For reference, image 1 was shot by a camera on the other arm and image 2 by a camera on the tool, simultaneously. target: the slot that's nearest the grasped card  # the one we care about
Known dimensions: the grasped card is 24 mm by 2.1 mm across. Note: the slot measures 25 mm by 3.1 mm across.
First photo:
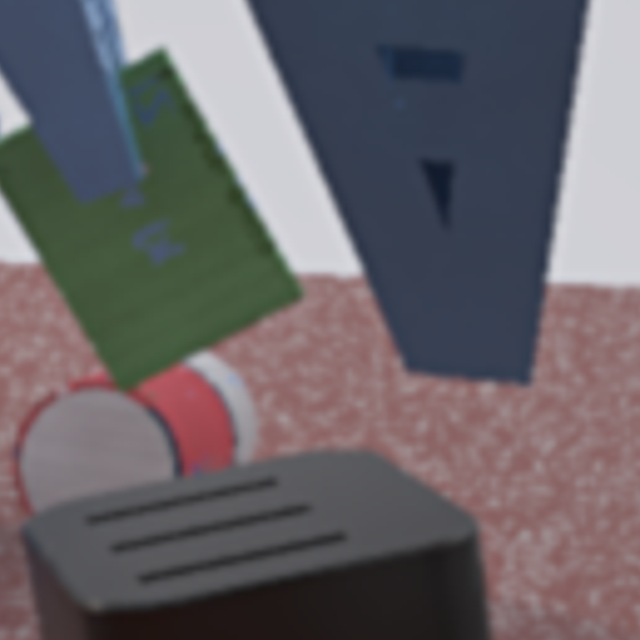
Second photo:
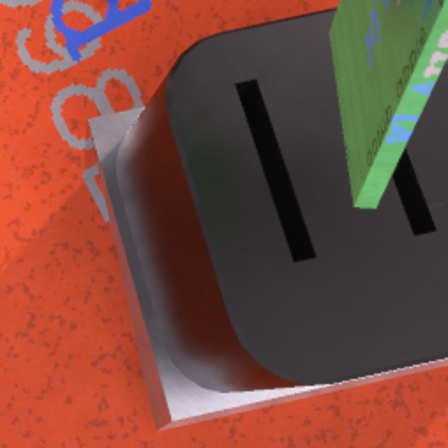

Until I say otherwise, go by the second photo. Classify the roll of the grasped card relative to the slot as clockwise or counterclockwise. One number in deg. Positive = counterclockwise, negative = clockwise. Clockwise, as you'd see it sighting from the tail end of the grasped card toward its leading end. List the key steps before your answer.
Across its leading end, its midline runs from (340, 115) to (360, 116)
Matched to the slot, that would run from (341, 117) to (359, 113)
So it's rolled about 19° clockwise
Answer: -19
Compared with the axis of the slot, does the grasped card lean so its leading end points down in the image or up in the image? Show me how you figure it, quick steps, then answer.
Leading end at (350, 115)
10 mm back along its center line: (373, 55)
If it were straight, that would be at (390, 86)
The difference has a component of 34.4 px up in the image
At about 9.54 px/mm, that's 34.4 / 9.54 = 3.6 mm
Its tail end leans asin(3.6 / 10) = 21° that way, so its leading end points down in the image
Answer: Down
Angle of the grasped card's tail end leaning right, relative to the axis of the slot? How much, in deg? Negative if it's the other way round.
-5
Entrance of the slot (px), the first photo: (243, 557)
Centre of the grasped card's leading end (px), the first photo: (212, 344)
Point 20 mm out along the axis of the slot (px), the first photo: (217, 389)
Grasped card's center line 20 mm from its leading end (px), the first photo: (123, 193)
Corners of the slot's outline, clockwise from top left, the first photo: (136, 576), (342, 533), (349, 538), (142, 582)
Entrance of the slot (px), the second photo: (274, 168)
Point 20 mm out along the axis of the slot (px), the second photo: (330, 126)
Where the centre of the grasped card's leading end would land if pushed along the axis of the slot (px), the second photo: (275, 170)
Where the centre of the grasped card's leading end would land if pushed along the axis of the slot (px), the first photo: (245, 557)
